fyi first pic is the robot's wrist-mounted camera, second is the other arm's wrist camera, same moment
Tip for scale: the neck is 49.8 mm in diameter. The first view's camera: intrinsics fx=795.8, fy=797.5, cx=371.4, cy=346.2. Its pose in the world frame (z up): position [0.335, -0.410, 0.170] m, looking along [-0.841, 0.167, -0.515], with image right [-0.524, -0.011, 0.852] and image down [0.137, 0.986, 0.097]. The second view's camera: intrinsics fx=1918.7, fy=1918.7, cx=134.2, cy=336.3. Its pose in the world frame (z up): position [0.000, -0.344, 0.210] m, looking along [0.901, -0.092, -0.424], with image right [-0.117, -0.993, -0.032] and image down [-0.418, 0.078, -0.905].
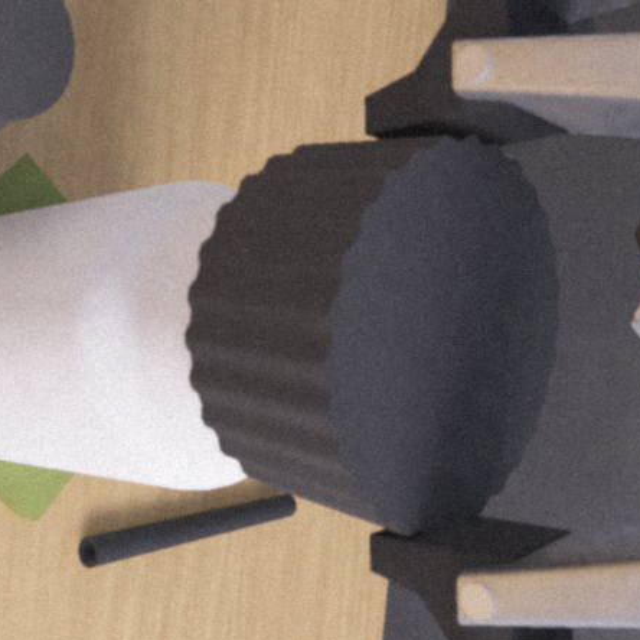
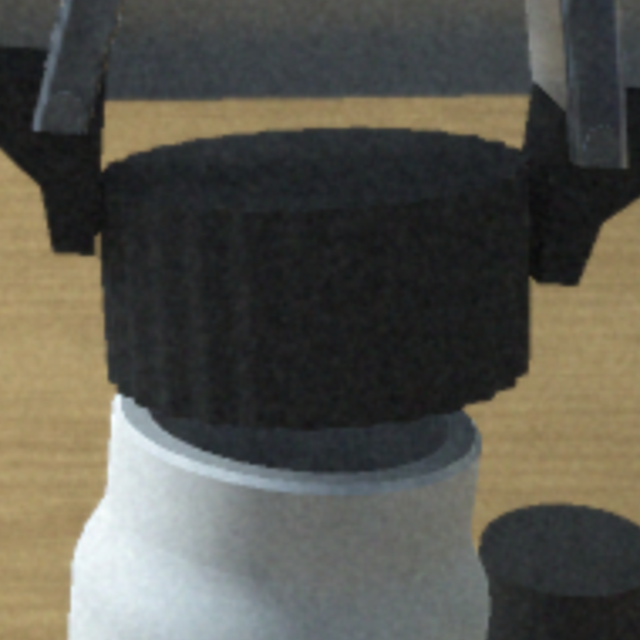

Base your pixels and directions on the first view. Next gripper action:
Swing the gripped lid's rear end 7 degrees toward the top of the picture and 4 degrees further from the camera, pivoting on its leading end. Move the gripped lid 2 mm toward the bottom of the picture and 2 mm further from the camera. Then guide it straight on.
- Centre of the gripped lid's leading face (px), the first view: (327, 320)
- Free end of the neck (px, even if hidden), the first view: (307, 334)
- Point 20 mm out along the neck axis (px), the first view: (403, 333)
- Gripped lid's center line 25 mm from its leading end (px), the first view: (452, 338)
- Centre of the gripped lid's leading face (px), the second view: (316, 362)
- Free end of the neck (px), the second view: (297, 412)
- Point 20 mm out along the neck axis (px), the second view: (311, 271)
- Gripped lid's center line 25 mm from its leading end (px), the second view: (310, 180)
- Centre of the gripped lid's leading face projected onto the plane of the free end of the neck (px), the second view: (312, 407)
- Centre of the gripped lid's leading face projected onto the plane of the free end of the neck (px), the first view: (298, 321)

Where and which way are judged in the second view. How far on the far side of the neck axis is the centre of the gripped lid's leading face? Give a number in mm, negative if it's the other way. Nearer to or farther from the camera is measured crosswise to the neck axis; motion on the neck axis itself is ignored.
3

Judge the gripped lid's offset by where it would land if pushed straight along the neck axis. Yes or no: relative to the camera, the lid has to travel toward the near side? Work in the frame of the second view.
Yes
